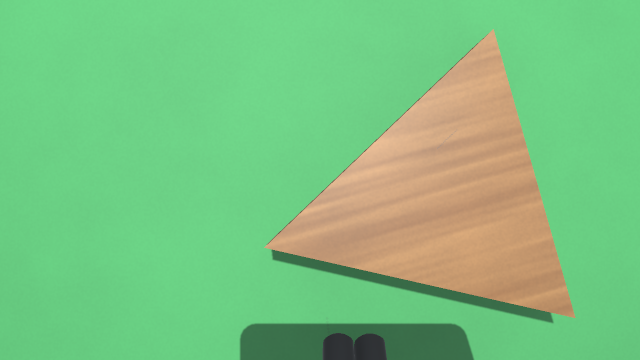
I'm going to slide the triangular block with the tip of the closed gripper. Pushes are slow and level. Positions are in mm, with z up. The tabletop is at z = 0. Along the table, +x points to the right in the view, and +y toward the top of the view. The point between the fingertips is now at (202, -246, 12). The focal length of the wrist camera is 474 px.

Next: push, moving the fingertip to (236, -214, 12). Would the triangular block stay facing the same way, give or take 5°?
No.

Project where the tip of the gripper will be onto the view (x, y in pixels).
(482, 233)
